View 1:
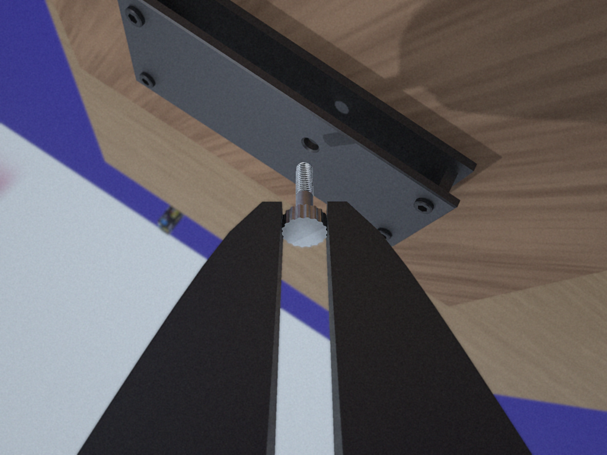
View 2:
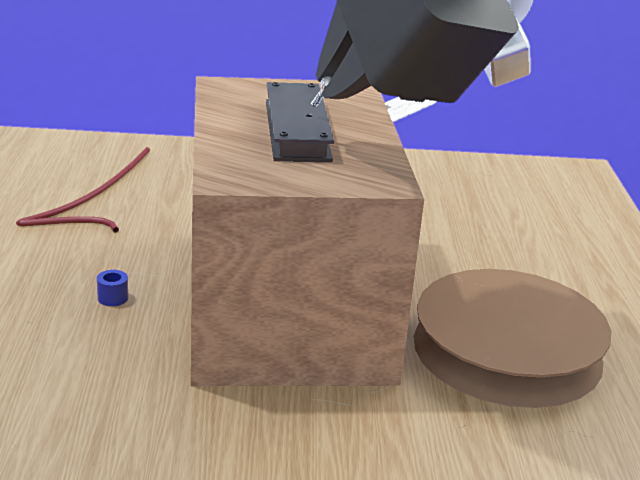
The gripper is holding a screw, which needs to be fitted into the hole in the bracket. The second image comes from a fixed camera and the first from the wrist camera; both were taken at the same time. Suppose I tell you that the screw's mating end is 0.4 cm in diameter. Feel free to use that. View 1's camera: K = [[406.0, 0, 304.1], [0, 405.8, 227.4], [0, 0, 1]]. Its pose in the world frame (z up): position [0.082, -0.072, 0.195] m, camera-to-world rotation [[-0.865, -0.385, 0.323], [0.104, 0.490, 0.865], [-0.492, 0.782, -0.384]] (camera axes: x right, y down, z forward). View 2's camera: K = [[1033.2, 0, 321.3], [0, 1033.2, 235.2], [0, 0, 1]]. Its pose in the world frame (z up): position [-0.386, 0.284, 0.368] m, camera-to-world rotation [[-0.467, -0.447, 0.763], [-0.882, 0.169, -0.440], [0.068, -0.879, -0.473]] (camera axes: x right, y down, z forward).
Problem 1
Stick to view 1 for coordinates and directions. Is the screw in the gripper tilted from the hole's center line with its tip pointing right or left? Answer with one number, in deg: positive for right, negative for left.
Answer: -21
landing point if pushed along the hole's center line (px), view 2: [313, 116]
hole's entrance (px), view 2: [309, 115]

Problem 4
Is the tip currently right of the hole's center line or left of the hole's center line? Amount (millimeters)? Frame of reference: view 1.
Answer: 2.0 mm right

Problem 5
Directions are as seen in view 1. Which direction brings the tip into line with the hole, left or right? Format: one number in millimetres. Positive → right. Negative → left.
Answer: -2.0
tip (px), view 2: [314, 104]
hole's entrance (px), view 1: [310, 145]
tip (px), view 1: [304, 168]

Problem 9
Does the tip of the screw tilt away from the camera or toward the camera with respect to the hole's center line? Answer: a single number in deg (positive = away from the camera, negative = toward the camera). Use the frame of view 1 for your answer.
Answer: 25
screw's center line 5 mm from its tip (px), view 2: [318, 99]
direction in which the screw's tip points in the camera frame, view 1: [0.00, -0.76, 0.66]
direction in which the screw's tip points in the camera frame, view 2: [-0.46, 0.55, 0.69]
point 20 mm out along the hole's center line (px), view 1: [268, 205]
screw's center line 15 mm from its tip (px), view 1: [304, 214]
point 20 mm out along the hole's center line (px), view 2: [311, 83]

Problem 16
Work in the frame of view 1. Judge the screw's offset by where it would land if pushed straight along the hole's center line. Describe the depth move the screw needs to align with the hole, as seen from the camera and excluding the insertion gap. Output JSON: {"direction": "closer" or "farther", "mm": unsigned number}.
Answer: {"direction": "farther", "mm": 2.6}

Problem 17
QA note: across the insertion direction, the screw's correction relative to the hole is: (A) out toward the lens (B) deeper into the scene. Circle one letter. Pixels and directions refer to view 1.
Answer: B
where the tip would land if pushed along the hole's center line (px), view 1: [319, 145]
